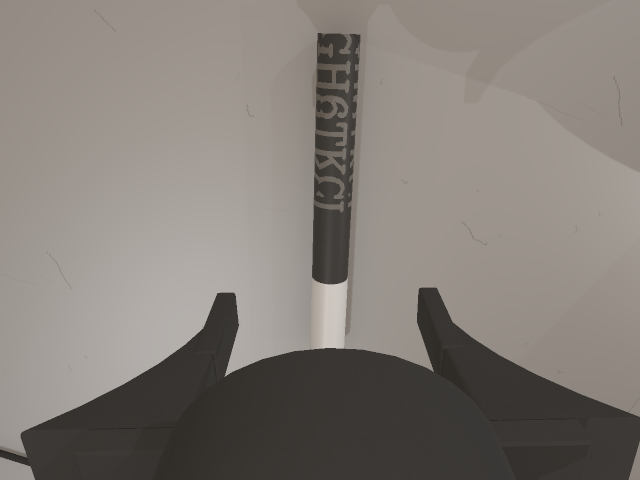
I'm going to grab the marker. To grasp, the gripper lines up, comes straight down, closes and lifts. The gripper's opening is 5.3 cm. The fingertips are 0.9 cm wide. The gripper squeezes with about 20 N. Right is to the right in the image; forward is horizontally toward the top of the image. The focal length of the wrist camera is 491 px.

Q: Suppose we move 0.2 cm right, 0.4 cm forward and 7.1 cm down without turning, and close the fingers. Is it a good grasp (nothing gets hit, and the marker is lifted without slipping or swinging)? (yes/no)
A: yes
